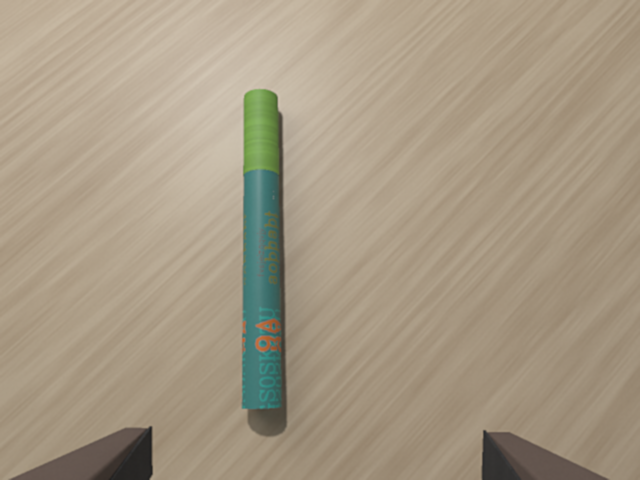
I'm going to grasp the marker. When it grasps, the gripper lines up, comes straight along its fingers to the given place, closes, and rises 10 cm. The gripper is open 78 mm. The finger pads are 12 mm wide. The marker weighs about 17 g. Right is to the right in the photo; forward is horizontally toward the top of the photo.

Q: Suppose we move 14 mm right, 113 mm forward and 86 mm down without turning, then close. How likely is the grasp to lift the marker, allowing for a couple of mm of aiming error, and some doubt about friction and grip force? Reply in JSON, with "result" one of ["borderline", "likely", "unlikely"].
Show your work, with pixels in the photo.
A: Open fingertips: (263, 160) and (435, 162)
Their height above the table: 11 mm
Way in: a finger hits the marker at (260, 172).
Answer: {"result": "unlikely"}
